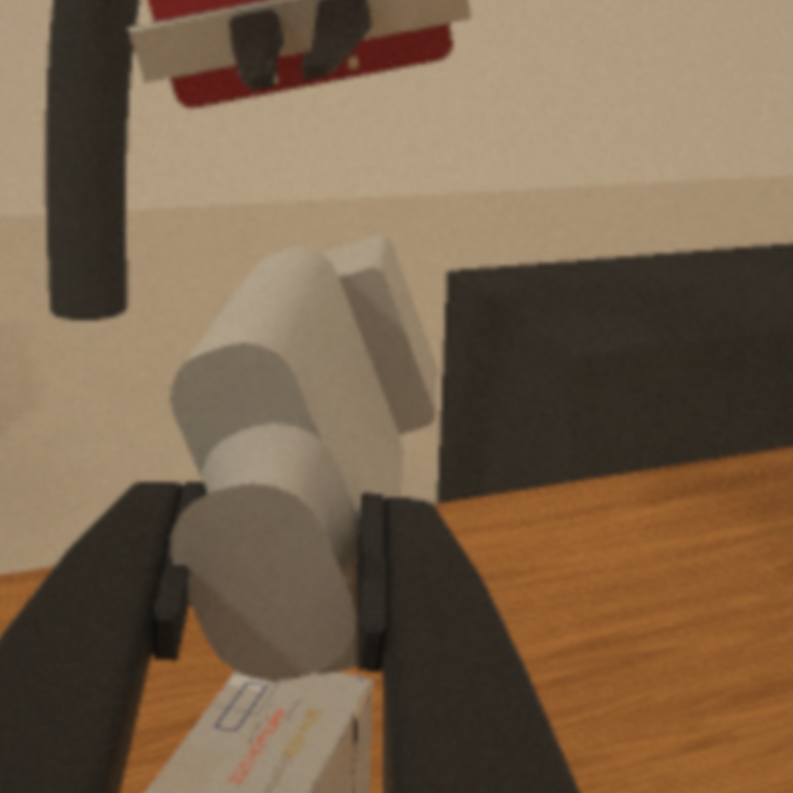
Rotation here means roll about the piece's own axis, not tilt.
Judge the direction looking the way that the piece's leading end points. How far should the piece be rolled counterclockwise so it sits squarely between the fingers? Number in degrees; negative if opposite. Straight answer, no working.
-25
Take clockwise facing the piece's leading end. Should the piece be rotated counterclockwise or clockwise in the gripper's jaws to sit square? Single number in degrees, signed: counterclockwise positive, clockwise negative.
25
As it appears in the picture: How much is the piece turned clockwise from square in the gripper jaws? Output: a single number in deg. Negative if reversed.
-25
